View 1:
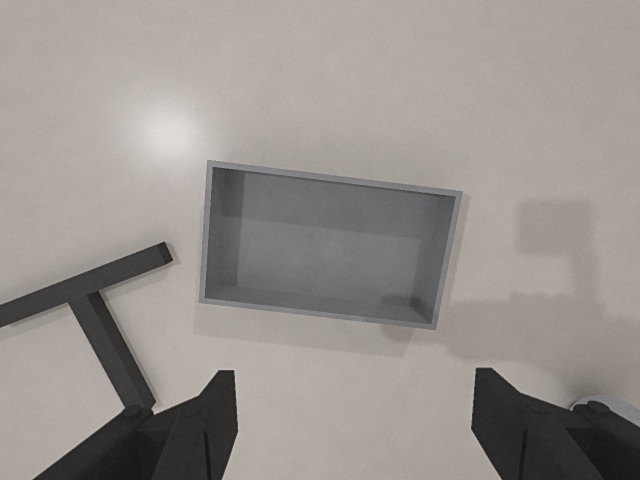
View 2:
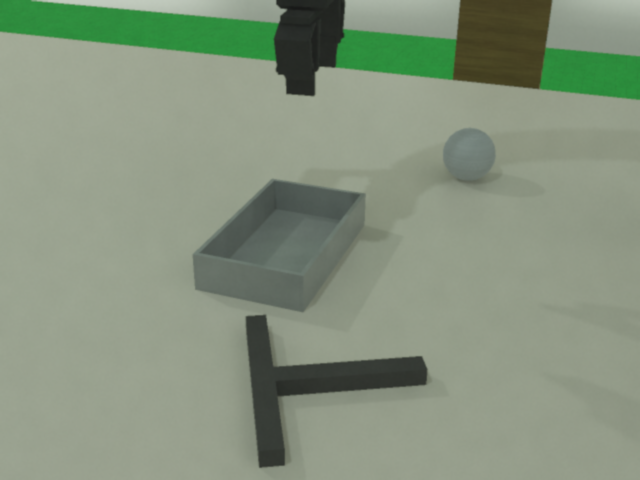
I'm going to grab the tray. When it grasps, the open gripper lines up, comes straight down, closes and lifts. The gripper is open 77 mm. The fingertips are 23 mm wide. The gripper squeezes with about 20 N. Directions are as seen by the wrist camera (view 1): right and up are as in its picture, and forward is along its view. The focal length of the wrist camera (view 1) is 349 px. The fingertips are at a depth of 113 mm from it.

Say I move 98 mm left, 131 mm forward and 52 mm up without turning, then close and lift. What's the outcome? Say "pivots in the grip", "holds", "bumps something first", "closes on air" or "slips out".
holds

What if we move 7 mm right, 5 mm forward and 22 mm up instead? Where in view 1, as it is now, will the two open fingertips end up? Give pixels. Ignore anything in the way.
(259, 329) and (486, 327)

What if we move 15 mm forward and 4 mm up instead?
(246, 372) and (455, 370)

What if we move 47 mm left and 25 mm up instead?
(93, 325) and (329, 322)

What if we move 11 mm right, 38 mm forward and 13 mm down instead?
(282, 391) and (459, 389)

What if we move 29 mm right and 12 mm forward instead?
(325, 385) and (539, 383)

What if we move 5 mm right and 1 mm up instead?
(252, 398) and (489, 396)
